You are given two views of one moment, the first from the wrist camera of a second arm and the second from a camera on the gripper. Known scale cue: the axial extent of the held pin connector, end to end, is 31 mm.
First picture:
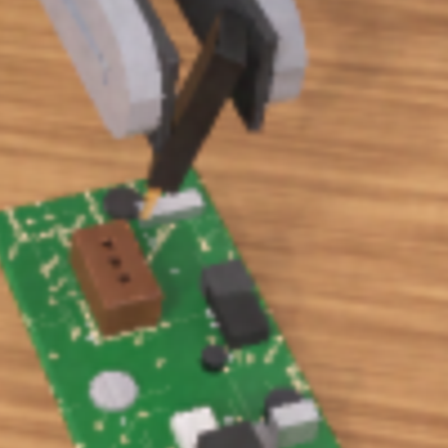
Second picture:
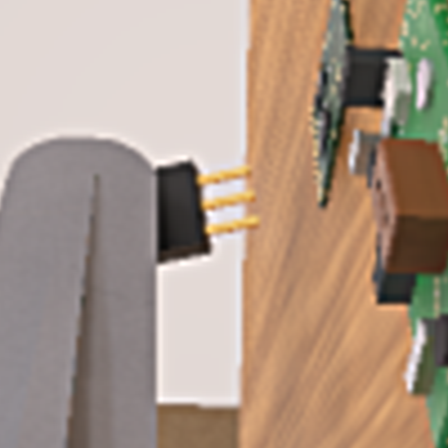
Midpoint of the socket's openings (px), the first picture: (116, 260)
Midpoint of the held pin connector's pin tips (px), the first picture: (147, 202)
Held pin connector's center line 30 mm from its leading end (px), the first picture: (232, 39)
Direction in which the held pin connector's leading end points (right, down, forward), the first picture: [-0.31, 0.69, 0.65]
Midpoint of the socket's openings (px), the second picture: (381, 202)
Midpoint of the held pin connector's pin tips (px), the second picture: (253, 195)
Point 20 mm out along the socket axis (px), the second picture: (221, 193)
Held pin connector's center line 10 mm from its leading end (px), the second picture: (177, 211)
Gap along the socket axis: 15.7 mm
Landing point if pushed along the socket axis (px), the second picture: (375, 202)
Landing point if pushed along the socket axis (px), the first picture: (138, 272)
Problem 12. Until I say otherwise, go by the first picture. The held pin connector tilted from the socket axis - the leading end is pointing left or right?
Left
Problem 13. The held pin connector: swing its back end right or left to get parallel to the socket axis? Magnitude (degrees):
Left, 17°
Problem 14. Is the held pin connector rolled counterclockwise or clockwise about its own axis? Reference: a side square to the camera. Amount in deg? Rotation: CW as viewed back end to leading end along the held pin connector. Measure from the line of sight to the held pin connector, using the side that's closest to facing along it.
Counterclockwise, 9°
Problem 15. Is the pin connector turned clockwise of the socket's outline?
Yes.
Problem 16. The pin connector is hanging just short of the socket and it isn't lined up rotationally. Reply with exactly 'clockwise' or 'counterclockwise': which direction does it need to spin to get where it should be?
counterclockwise
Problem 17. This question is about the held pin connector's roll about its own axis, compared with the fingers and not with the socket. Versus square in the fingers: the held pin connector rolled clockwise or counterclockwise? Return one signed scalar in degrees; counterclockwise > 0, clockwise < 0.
-30
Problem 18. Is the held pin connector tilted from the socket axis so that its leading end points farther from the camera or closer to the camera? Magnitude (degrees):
Closer, 9°
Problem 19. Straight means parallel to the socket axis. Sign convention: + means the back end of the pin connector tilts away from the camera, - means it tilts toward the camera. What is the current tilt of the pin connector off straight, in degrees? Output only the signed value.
+9
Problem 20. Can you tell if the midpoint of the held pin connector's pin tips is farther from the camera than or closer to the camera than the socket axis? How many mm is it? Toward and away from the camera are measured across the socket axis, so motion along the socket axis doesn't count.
Closer, 1.8 mm
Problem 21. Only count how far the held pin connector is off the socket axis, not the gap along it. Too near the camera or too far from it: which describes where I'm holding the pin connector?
Too near the camera.
